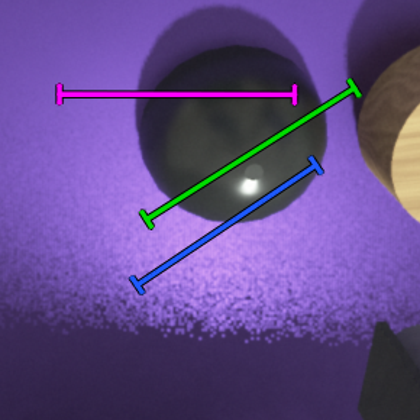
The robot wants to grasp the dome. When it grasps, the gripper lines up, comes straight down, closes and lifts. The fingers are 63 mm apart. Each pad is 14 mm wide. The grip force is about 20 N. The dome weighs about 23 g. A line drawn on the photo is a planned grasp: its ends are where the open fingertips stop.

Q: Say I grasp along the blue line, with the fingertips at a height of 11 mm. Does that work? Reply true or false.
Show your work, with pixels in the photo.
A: Open fingertips: [137, 285] and [315, 165]
Way in: a finger hits the dome at [314, 160].
Answer: false
